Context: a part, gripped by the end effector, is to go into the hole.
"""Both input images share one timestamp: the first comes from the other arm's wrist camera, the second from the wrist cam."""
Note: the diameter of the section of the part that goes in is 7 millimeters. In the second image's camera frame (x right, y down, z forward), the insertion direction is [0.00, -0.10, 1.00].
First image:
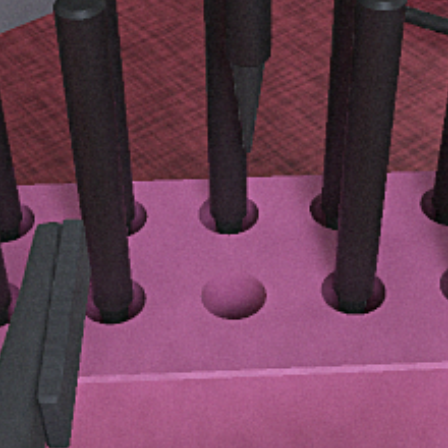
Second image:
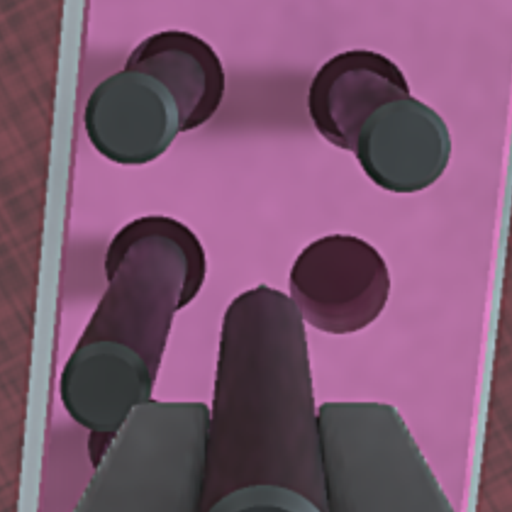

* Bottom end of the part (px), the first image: (247, 150)
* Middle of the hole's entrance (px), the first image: (233, 295)
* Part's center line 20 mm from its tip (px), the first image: (247, 71)
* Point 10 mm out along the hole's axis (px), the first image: (233, 263)
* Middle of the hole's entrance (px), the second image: (339, 284)
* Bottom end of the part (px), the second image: (263, 289)
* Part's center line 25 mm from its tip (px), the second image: (263, 329)
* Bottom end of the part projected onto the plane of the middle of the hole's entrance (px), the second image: (263, 251)
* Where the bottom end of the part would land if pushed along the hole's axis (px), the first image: (247, 258)

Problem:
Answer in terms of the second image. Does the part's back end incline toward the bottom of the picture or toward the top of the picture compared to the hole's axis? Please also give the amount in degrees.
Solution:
0°

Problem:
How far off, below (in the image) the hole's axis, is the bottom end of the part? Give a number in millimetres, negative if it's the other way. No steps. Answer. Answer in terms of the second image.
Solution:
-4.7

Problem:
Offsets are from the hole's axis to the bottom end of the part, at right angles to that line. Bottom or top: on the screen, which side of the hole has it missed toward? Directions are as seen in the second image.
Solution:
top

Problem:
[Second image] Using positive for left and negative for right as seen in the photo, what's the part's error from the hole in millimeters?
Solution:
+10.8 mm

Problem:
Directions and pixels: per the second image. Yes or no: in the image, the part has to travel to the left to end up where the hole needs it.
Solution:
No
